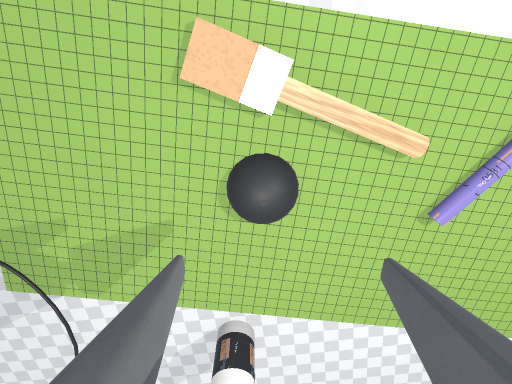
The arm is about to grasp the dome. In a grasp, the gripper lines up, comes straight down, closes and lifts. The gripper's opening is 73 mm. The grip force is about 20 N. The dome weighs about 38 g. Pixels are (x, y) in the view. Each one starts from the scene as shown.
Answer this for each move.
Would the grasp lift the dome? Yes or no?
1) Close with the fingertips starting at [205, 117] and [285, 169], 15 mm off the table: No
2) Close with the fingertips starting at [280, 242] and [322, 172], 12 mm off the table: No
